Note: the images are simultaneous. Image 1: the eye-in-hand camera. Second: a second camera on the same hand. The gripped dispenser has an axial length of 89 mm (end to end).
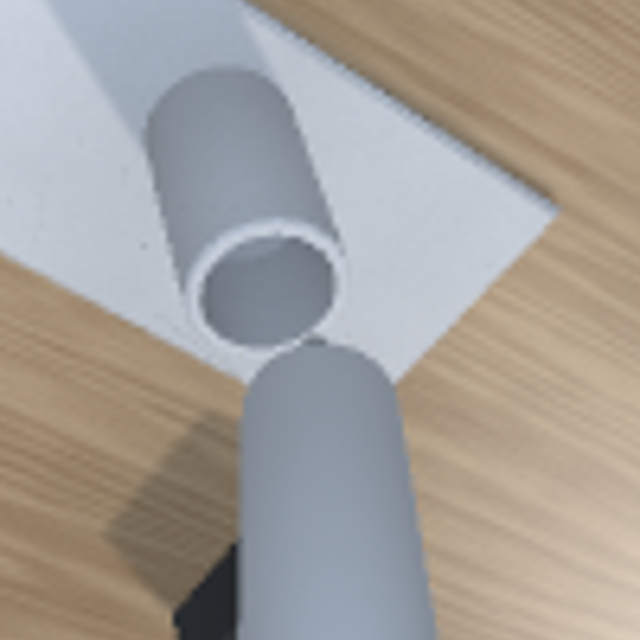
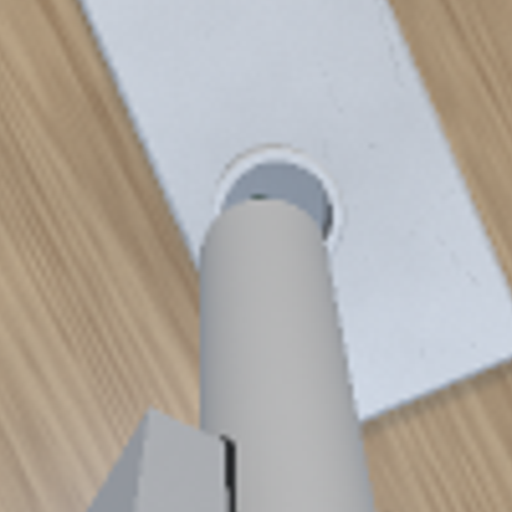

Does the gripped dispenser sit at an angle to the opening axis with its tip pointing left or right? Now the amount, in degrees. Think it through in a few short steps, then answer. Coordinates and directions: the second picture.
Tip at (258, 202)
50 mm back along its center line: (274, 386)
If it were straight, that would be at (263, 231)
The difference has a component of 12.5 px right
At about 10.26 px/mm, that's 12.5 / 10.26 = 1.2 mm
Its tail end leans asin(1.2 / 50) = 1° that way, so its tip points left
So: left, 1 degree

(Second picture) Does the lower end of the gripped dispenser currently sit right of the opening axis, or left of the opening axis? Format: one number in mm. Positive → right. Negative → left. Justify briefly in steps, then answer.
Tip at (258, 202), opening at (277, 216)
Gap along the axis ≈ 8.7 mm
Pushed straight in, it lands at (258, 199)
Its miss has a component of 19.5 px left
Scale that way ≈ 7.49 px/mm
Offset = 19.5 / 7.49 = 2.6 mm
So: -2.6

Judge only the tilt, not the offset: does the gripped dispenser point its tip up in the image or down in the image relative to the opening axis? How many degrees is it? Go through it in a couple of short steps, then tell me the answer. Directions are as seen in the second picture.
Tip at (258, 202)
50 mm back along its center line: (274, 386)
If it were straight, that would be at (263, 231)
The difference has a component of 158.3 px down in the image
At about 10.18 px/mm, that's 158.3 / 10.18 = 15.6 mm
Its tail end leans asin(15.6 / 50) = 18° that way, so its tip points up in the image
So: up, 18 degrees

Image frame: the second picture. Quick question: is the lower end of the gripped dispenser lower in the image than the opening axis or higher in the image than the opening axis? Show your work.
Tip at (258, 202), opening at (277, 216)
Gap along the axis ≈ 8.7 mm
Pushed straight in, it lands at (258, 199)
Its miss has a component of 17.0 px up in the image
Scale that way ≈ 7.48 px/mm
Offset = 17.0 / 7.48 = 2.3 mm
So: higher
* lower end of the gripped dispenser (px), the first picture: (315, 345)
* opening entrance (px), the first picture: (268, 292)
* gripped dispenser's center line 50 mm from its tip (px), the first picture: (333, 581)
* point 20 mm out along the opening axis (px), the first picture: (304, 410)
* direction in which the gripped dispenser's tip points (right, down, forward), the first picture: [0.00, -0.39, 0.92]
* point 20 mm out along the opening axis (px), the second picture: (280, 226)
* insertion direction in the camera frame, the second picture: [0.03, -0.09, 1.00]
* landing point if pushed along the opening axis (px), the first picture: (299, 296)
